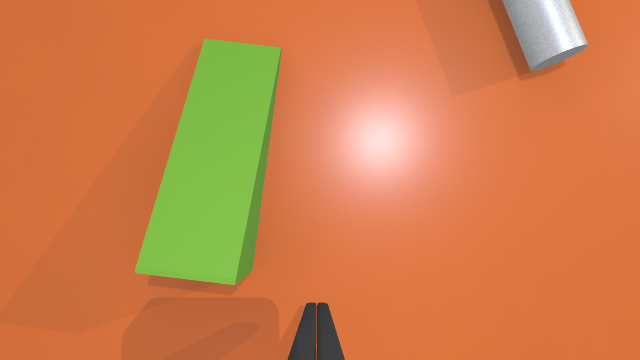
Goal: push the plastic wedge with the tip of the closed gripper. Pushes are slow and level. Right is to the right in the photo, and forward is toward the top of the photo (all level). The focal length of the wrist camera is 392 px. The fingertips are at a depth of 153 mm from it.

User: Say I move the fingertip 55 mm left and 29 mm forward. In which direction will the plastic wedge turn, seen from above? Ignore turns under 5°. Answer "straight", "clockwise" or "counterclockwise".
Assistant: clockwise

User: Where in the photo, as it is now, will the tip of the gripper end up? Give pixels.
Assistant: (179, 231)

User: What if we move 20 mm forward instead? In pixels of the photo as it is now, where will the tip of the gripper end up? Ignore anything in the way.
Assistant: (317, 254)

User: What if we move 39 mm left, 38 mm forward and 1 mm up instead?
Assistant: (220, 208)

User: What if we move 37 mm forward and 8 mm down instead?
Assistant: (317, 211)

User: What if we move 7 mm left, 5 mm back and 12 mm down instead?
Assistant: (301, 312)
